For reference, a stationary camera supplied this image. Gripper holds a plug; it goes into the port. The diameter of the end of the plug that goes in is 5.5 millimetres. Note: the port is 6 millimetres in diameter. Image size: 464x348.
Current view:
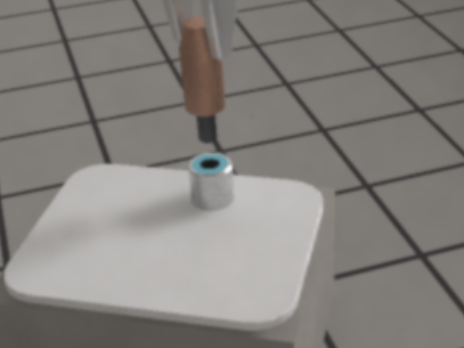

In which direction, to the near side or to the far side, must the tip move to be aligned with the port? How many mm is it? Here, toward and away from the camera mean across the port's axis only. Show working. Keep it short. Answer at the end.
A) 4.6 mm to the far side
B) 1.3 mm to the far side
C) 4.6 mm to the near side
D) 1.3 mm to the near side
Tip at (208,140), port at (209,164)
Gap along the axis ≈ 5.1 mm
Pushed straight in, it lands at (209,155)
Its miss has a component of 8.6 px to the far side
Scale that way ≈ 1.87 px/mm
Offset = 8.6 / 1.87 = 4.6 mm
=> C
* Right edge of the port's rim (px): (220,163)
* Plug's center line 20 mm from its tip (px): (202,77)
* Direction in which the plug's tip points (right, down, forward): [0.05, 0.81, 0.58]
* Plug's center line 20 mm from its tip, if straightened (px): (202,77)
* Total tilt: 0°
